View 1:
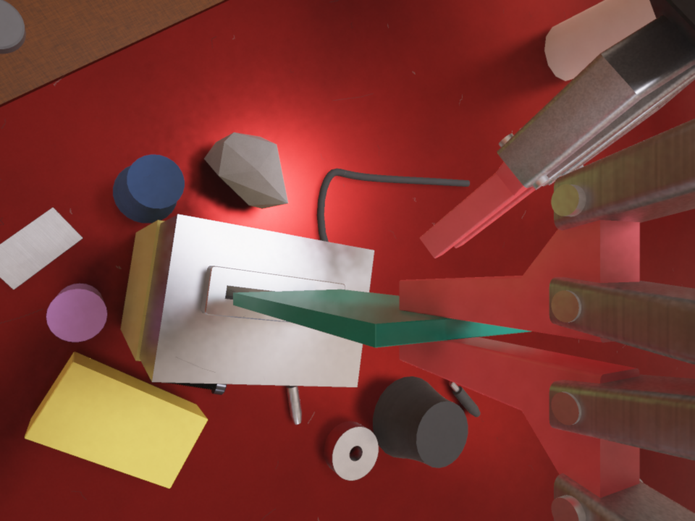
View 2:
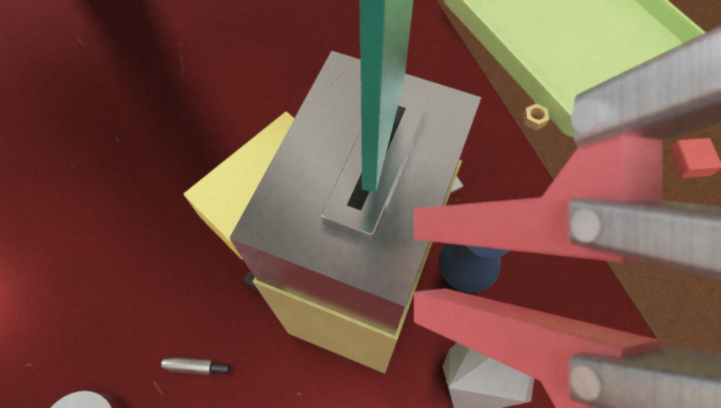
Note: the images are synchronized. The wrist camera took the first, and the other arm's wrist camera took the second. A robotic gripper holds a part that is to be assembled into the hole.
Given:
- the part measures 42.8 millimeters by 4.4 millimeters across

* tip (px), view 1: (290, 296)
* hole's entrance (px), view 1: (280, 298)
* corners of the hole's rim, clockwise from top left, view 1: (226, 285), (330, 297), (328, 310), (224, 298)
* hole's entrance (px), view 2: (377, 154)
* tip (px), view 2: (384, 132)
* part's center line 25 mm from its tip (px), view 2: (387, 83)
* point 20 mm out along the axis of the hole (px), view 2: (379, 120)
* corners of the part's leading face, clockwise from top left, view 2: (391, 78), (404, 81), (376, 192), (361, 189)
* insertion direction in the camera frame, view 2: [0.00, 0.43, 0.91]
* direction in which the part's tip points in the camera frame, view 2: [0.01, 0.41, 0.91]
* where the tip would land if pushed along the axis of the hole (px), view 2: (382, 153)
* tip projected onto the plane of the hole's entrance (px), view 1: (278, 294)

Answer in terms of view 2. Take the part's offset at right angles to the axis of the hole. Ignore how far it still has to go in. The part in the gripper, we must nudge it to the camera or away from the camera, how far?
To the camera, 1 mm.

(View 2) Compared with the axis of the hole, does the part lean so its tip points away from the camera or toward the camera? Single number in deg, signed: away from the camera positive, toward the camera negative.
0.8

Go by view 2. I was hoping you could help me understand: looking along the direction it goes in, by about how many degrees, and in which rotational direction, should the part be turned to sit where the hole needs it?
8.3° clockwise

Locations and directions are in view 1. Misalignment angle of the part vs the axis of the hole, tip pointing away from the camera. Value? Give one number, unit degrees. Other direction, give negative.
-0.9
